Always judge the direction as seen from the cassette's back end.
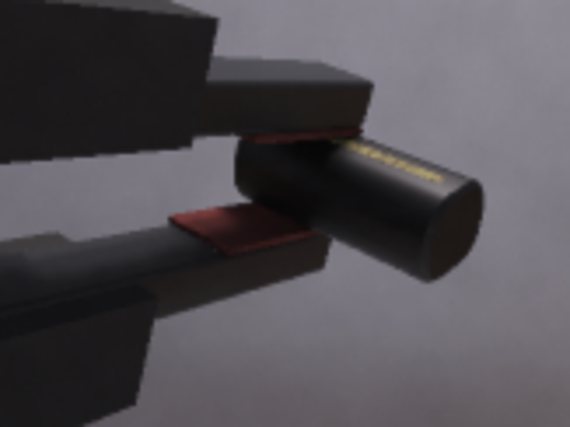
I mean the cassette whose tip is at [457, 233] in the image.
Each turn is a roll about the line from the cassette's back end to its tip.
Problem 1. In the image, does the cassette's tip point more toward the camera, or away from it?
Toward
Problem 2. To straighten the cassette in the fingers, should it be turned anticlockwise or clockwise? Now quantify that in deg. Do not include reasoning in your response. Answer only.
Anticlockwise, 15 degrees
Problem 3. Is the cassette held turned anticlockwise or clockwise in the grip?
Clockwise
